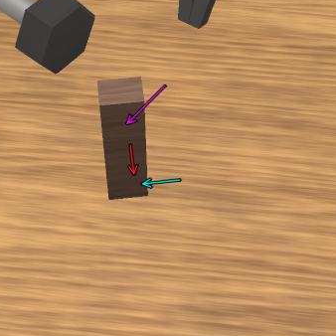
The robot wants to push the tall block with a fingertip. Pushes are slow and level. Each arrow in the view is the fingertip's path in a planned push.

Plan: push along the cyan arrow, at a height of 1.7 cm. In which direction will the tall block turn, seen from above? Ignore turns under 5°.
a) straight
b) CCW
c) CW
c
